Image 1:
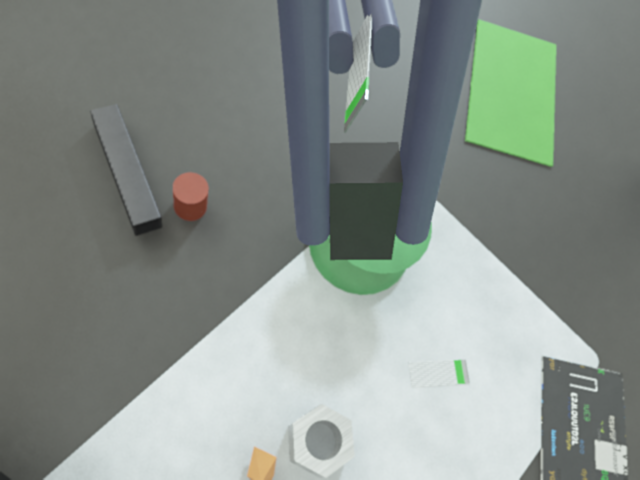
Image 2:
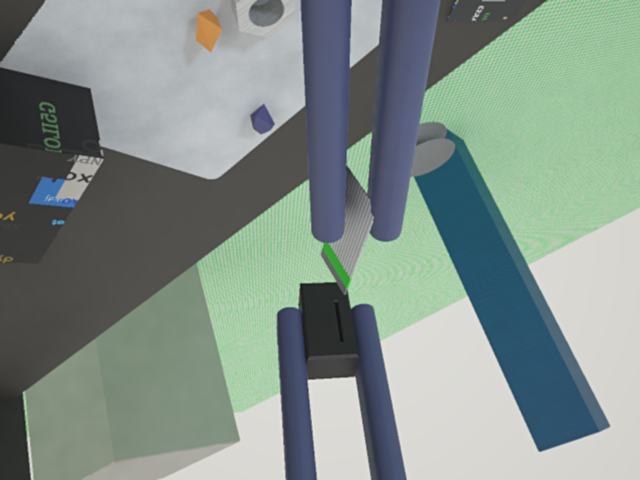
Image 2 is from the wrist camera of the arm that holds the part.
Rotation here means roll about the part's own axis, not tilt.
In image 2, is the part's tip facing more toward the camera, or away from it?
Away
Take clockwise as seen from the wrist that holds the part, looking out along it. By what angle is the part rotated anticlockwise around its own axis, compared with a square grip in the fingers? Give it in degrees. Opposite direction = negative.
27
